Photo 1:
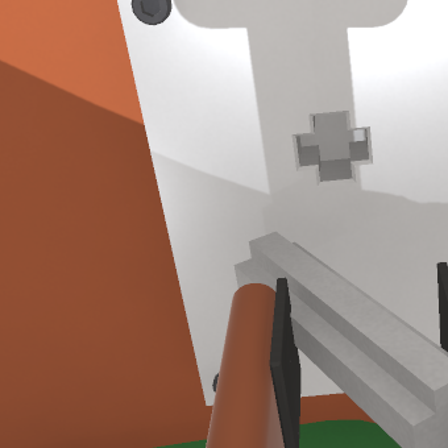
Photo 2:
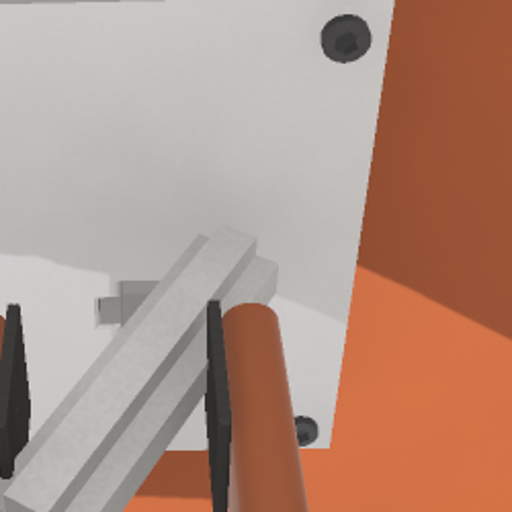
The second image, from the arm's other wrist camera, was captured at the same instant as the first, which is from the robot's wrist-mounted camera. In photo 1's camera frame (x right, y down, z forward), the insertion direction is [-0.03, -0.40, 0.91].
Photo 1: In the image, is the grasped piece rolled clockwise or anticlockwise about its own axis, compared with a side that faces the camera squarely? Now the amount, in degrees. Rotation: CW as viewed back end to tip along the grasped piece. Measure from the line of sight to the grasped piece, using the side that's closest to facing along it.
35 degrees clockwise
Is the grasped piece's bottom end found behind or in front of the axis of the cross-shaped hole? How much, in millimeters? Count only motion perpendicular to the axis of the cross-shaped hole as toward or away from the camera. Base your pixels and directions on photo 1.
19.6 mm behind
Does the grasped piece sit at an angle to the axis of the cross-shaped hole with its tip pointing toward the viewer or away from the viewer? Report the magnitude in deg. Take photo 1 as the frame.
7 degrees away
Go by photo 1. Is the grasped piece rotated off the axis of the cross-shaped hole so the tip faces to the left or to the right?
Left
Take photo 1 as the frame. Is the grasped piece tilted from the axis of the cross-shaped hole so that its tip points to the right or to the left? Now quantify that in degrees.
31 degrees left
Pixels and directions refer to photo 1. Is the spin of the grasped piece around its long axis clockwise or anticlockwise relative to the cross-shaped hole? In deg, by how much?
0 degrees
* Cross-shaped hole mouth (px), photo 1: (332, 149)
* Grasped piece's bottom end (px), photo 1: (267, 266)
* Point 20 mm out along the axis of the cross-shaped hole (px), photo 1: (334, 197)
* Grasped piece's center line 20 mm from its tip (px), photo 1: (326, 315)
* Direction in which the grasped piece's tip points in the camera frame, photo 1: [-0.54, -0.29, 0.79]
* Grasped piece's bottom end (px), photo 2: (237, 262)
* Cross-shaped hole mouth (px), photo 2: (139, 313)
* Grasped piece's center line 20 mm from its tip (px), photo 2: (164, 359)
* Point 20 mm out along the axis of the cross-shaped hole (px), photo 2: (141, 417)
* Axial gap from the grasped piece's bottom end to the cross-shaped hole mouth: 8.0 mm
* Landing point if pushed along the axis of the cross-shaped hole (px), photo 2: (233, 224)
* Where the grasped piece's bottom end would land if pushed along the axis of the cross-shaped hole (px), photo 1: (270, 244)
